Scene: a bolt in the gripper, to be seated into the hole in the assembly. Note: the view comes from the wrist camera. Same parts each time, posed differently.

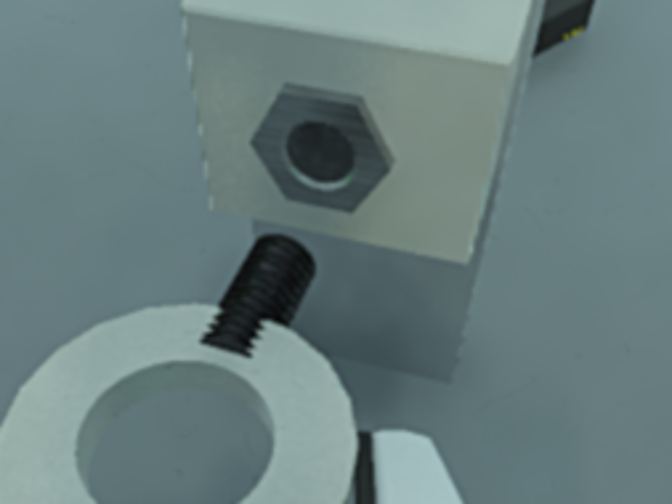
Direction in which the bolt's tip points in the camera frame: [0.35, -0.79, 0.51]

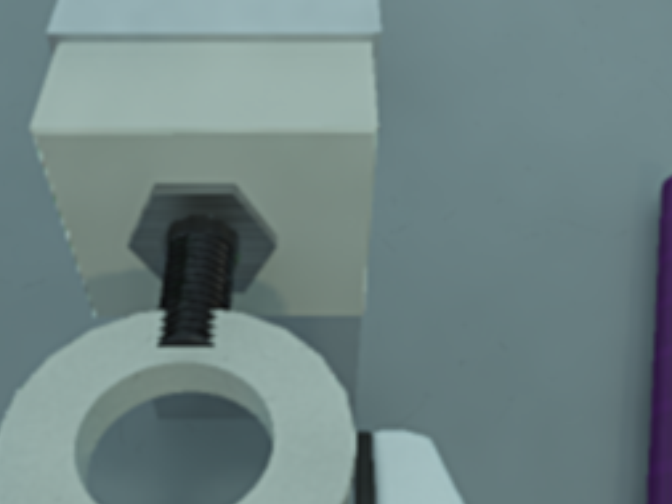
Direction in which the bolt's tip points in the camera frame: [0.00, -0.82, 0.57]

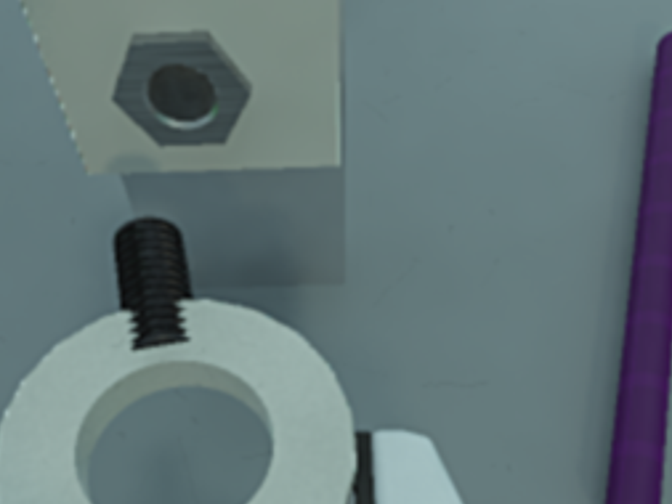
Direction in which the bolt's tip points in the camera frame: [-0.20, -0.86, 0.46]

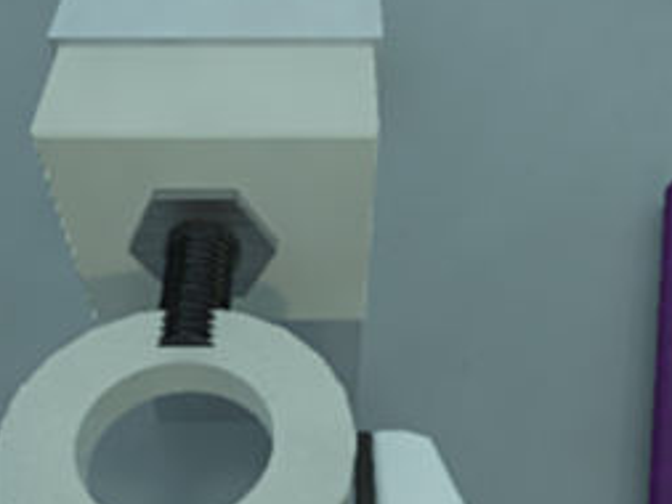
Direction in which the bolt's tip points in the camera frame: [0.00, -0.82, 0.57]

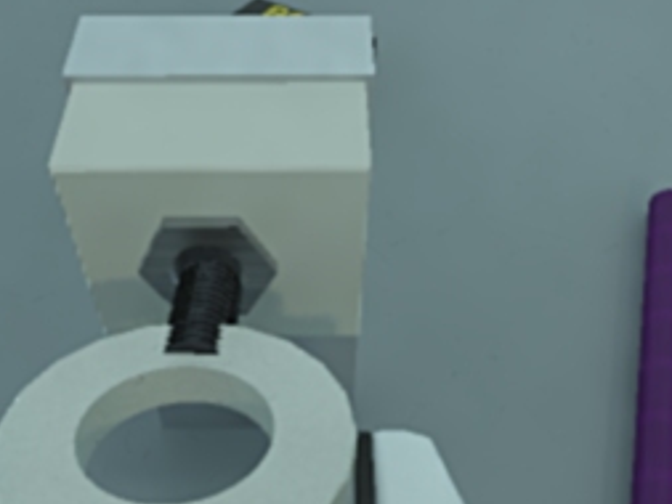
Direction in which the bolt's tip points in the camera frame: [0.02, -0.70, 0.72]
